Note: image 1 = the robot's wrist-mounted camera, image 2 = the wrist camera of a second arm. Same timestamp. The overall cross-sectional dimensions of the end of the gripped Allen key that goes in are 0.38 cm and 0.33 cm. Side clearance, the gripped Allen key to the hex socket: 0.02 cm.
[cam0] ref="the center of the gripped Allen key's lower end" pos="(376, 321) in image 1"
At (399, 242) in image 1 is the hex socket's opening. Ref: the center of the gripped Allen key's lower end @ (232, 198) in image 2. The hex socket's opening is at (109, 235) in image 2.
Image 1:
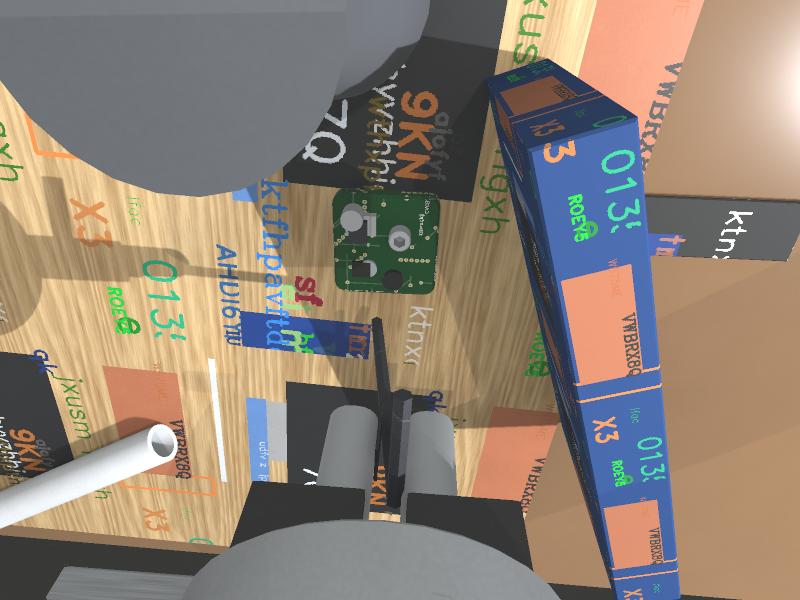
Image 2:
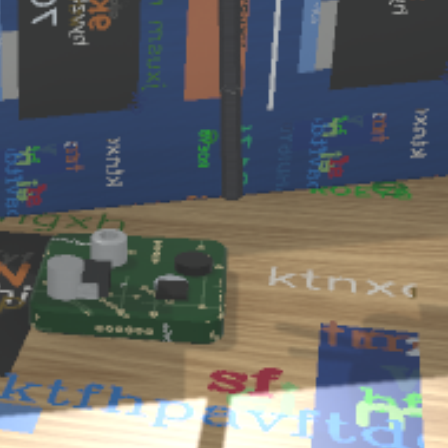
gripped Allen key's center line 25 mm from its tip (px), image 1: (381, 364)
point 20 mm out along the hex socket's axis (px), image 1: (396, 271)
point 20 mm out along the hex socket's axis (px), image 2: (111, 143)
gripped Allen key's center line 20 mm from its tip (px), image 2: (230, 95)
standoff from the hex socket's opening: 12 mm
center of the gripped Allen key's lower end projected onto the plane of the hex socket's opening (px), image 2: (228, 254)
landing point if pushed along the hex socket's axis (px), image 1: (379, 302)
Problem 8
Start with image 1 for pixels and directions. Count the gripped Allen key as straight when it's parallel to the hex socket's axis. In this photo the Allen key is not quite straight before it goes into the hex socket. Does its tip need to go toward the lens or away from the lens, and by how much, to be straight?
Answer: Toward the lens, 5°
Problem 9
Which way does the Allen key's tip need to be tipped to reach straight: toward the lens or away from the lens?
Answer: Toward the lens, by 5°.
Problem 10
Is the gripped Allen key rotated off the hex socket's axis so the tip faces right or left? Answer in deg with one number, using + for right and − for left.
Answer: -7
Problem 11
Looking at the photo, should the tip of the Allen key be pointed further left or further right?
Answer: It should be pointed further right.
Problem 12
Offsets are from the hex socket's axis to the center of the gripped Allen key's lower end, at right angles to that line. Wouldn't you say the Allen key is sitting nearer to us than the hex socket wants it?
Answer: No
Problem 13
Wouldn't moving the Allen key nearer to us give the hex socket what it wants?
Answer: Yes
